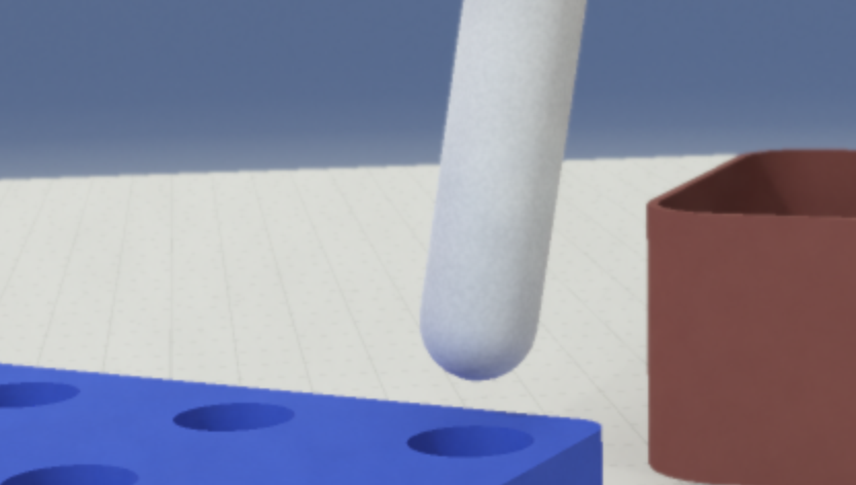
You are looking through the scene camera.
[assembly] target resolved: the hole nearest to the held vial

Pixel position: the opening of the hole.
x=470, y=441
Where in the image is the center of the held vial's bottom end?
x=470, y=378
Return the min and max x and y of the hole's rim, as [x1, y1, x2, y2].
[406, 425, 534, 457]
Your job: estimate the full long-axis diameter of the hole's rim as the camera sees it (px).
127
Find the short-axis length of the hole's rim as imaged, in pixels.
31
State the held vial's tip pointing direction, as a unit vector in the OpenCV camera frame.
[-0.15, 0.98, 0.11]
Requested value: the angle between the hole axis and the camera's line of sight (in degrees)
76
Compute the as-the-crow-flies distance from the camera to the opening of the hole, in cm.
32.4 cm
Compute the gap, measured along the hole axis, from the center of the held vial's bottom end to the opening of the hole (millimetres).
6.6
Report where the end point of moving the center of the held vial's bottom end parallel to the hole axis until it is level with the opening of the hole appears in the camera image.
x=471, y=420
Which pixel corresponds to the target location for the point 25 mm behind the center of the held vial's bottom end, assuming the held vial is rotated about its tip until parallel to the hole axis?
x=467, y=218
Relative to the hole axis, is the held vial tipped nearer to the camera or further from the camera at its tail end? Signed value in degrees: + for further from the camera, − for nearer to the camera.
2
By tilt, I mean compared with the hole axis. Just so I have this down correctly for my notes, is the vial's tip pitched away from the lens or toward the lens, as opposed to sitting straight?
Toward
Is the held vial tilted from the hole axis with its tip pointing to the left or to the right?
left
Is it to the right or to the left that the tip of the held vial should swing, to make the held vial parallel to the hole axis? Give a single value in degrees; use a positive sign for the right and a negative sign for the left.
9
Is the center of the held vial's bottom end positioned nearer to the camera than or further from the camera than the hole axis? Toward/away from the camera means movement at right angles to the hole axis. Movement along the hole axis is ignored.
further
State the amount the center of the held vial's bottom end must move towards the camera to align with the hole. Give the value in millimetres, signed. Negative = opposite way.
13.3
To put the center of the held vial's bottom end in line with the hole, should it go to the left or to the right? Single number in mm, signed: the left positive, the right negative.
0.2
